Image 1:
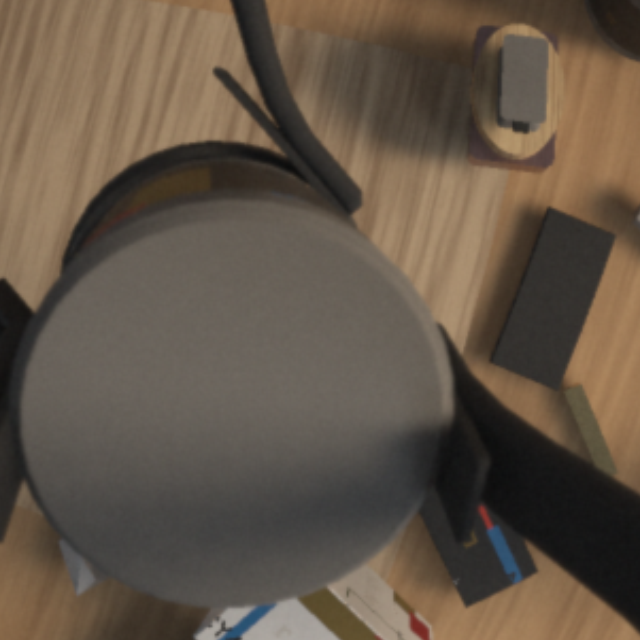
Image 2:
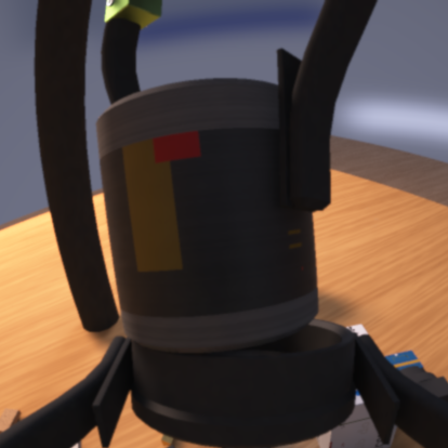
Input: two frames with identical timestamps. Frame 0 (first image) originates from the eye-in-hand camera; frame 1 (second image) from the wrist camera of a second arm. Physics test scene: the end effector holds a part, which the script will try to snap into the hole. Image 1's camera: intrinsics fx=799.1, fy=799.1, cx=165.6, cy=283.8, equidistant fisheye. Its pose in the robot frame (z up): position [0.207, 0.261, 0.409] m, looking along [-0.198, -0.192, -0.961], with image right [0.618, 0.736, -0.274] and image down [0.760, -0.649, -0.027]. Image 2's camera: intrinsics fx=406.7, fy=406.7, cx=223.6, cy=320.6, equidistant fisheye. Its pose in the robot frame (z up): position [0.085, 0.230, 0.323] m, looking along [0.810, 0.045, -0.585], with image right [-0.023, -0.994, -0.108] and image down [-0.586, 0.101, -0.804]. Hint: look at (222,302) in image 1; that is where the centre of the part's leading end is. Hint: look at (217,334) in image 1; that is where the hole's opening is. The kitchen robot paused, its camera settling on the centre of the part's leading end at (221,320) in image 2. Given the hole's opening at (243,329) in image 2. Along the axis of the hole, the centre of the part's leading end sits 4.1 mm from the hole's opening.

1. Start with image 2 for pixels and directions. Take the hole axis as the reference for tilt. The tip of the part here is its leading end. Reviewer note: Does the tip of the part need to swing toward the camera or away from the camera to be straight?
The tip needs to swing 6° toward the camera.
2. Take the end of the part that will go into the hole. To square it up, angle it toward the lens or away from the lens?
Toward the lens
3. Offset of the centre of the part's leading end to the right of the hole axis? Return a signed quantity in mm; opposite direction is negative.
-7
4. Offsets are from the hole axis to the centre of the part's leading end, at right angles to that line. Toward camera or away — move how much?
6 mm away from the camera.
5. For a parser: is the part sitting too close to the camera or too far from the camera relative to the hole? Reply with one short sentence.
It is too close to the camera.
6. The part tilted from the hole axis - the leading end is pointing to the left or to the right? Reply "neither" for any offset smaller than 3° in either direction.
Right
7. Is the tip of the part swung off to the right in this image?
Yes.
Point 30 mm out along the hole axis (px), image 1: (220,407)
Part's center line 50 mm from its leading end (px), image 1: (230,393)
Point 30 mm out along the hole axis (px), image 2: (242,234)
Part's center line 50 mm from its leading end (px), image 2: (202,152)
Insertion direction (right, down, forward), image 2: [0.01, 0.99, 0.16]
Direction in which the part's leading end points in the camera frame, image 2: [0.11, 0.96, 0.27]
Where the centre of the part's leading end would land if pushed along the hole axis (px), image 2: (221,333)
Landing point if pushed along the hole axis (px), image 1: (221,294)
